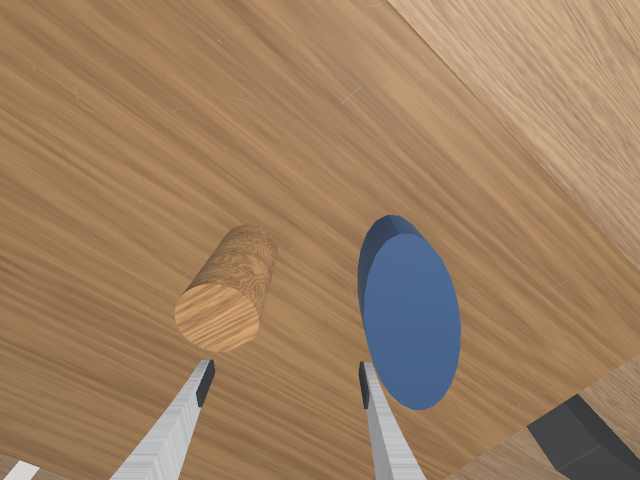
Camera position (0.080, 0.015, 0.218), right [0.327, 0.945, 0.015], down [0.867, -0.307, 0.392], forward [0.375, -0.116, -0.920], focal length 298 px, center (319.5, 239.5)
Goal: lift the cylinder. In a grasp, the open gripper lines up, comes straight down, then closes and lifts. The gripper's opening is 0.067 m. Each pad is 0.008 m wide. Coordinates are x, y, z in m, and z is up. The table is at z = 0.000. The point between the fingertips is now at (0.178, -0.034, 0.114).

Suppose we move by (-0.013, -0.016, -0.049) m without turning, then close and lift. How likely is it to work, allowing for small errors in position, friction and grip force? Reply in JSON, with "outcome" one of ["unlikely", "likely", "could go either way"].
{"outcome": "unlikely"}

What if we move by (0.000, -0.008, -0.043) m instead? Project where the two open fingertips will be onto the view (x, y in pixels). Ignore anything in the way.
(225, 312) and (336, 314)

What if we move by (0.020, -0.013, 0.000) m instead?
(209, 401) and (345, 402)

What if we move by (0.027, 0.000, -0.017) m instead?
(247, 377) and (368, 378)

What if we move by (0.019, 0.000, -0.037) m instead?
(247, 339) and (359, 341)
